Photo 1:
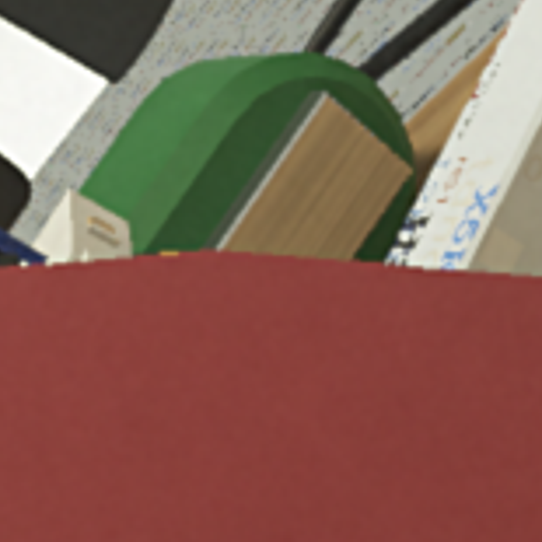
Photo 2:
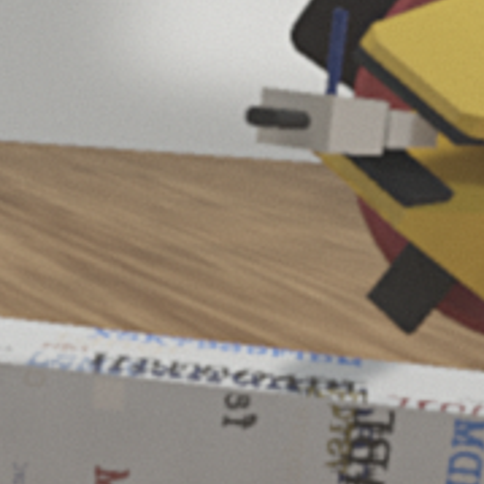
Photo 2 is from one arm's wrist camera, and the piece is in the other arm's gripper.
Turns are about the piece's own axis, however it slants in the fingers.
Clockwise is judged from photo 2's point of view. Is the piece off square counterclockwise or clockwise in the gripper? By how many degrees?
31 degrees counterclockwise
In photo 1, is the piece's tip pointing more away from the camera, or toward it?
away
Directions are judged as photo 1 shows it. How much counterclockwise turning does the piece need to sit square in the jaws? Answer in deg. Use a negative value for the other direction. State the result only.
31
